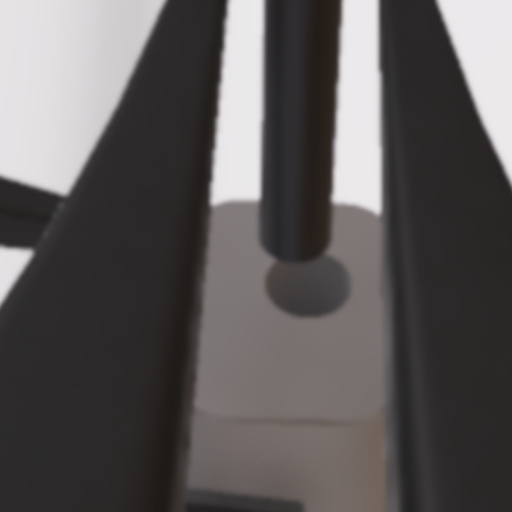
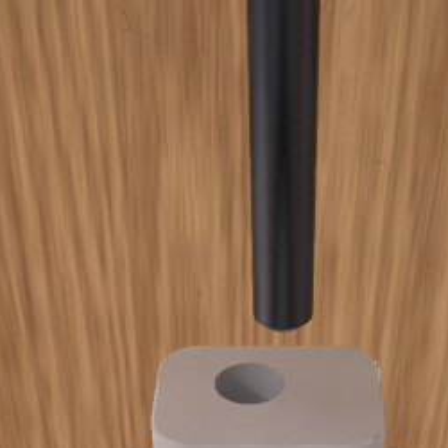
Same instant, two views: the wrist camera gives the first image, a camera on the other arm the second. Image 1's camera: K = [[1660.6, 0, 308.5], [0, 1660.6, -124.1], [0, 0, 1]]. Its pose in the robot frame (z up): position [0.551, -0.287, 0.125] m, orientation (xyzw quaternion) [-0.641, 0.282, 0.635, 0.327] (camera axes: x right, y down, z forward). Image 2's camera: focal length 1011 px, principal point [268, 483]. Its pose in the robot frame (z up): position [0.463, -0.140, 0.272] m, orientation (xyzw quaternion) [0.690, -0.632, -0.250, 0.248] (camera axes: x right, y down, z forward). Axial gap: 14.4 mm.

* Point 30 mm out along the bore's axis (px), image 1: [315, 127]
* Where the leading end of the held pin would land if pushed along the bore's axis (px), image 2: [282, 390]
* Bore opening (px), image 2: [249, 383]
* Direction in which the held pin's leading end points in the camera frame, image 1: [-0.03, 0.83, 0.56]
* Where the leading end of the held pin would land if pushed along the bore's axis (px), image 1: [292, 315]
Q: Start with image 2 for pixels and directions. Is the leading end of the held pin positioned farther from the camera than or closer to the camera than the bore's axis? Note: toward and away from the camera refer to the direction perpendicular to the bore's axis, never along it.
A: Closer
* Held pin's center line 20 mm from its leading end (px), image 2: [283, 208]
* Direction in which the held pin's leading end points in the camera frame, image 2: [0.01, 0.75, 0.67]
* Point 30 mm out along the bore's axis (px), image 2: [247, 228]
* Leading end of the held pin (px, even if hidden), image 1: [294, 242]
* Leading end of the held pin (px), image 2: [283, 320]
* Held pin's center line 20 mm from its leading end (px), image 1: [298, 131]
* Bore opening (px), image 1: [308, 283]
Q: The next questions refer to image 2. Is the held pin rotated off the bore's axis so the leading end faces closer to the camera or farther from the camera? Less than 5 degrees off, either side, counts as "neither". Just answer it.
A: neither
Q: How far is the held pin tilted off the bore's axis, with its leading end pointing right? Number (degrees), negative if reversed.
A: 0
